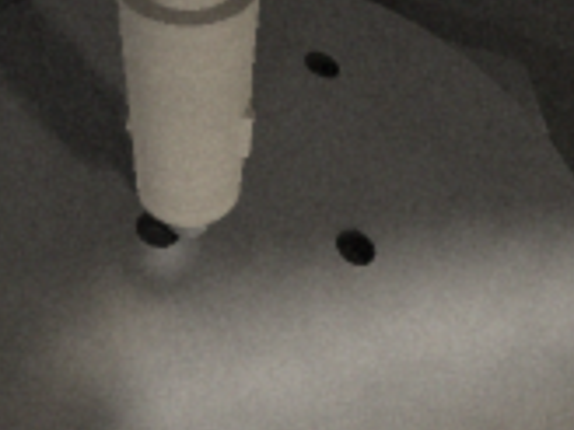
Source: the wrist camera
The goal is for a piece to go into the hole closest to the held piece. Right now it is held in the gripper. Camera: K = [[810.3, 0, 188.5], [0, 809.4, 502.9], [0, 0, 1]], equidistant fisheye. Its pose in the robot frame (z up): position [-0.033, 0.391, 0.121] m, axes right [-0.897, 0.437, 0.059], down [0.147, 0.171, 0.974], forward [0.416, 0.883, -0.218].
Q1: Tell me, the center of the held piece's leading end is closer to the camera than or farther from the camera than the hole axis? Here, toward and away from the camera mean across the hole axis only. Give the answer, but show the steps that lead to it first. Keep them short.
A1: Leading end at (188, 220), hole at (158, 228)
Gap along the axis ≈ 1.3 mm
Pushed straight in, it lands at (186, 225)
Its miss has a component of 12.7 px farther from the camera
Scale that way ≈ 5.98 px/mm
Offset = 12.7 / 5.98 = 2.1 mm
Answer: farther
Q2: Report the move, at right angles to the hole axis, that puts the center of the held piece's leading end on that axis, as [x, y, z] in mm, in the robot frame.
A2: [3.0, -2.5, 0.7]
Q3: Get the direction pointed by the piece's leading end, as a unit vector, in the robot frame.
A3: [0.44, 0.90, -0.03]
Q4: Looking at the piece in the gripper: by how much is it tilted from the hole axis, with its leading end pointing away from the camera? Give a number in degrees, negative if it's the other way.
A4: +7
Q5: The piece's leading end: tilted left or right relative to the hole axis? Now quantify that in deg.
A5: right, 12°
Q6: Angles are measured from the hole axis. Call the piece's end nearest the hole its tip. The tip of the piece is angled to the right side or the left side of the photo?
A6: It is angled to the right side.
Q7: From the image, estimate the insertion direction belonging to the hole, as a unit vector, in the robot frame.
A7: [0.64, 0.77, 0.00]
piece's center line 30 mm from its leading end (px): (188, 75)
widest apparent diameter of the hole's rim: 47 px
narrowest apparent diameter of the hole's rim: 38 px
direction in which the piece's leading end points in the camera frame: [0.00, 0.19, 0.98]
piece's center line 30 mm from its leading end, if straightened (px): (257, 73)
